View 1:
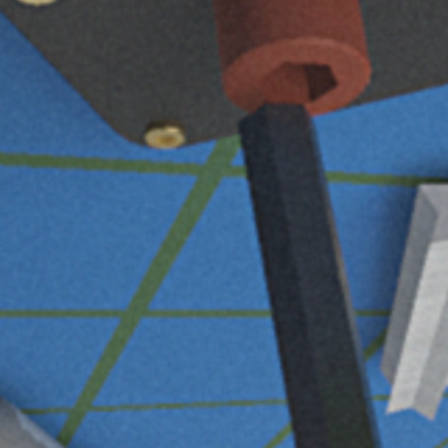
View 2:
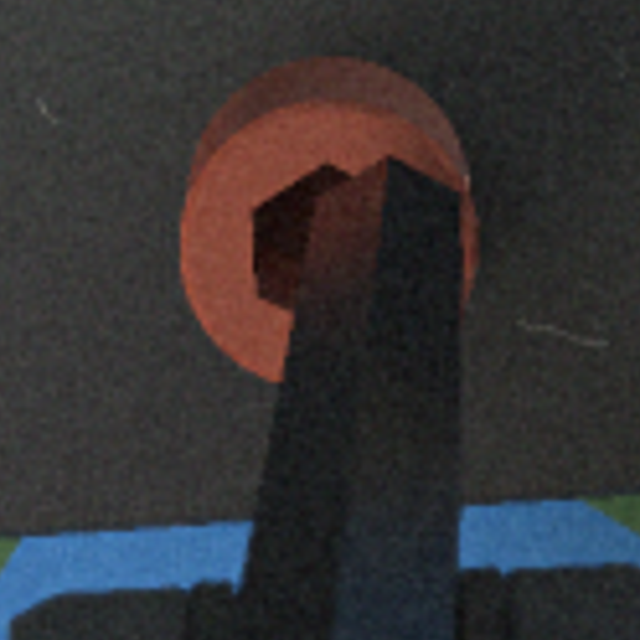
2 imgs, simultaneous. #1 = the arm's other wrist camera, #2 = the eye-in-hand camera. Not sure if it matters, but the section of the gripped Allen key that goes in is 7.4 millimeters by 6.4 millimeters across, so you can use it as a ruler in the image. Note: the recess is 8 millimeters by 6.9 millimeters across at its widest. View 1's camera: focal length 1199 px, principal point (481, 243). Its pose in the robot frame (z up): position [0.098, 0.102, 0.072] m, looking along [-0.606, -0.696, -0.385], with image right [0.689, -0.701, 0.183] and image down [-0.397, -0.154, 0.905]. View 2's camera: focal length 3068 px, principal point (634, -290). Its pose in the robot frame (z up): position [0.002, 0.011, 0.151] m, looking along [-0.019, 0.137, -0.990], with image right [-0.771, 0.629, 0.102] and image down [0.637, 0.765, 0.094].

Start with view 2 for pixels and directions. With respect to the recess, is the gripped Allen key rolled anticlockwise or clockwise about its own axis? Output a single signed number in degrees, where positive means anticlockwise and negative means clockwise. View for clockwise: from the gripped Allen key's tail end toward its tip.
-1
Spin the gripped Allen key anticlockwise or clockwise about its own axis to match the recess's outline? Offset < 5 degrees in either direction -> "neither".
neither
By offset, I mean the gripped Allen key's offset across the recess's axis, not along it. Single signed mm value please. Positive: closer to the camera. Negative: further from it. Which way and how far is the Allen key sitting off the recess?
1
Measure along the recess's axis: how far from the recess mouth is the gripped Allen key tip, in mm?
2 mm
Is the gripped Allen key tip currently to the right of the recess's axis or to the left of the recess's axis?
Right
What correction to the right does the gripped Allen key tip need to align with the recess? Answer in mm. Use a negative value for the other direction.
-3
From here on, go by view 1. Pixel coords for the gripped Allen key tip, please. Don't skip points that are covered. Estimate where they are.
(275, 119)
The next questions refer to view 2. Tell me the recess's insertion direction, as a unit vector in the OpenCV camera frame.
[-0.10, -0.09, 0.99]
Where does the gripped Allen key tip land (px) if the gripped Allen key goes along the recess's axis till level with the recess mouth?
(389, 219)
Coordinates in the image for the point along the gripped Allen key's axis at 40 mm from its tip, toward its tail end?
(356, 568)
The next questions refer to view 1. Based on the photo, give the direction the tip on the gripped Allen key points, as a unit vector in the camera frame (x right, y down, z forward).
[-0.23, -0.89, 0.39]
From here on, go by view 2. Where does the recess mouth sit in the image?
(329, 248)
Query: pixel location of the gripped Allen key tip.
(391, 233)
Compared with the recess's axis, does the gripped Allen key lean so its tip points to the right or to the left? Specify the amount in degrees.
Right, 3 degrees
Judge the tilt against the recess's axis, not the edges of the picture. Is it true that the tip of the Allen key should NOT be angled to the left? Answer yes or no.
no
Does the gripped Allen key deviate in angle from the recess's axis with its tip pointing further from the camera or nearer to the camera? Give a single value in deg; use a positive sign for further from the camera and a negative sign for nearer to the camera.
0
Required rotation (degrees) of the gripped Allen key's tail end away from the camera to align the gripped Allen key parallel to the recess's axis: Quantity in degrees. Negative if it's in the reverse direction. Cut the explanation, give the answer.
0
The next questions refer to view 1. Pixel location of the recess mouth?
(297, 83)
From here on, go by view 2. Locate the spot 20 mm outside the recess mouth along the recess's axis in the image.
(331, 385)
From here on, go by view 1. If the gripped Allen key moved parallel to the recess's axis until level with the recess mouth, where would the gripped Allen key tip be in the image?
(272, 96)
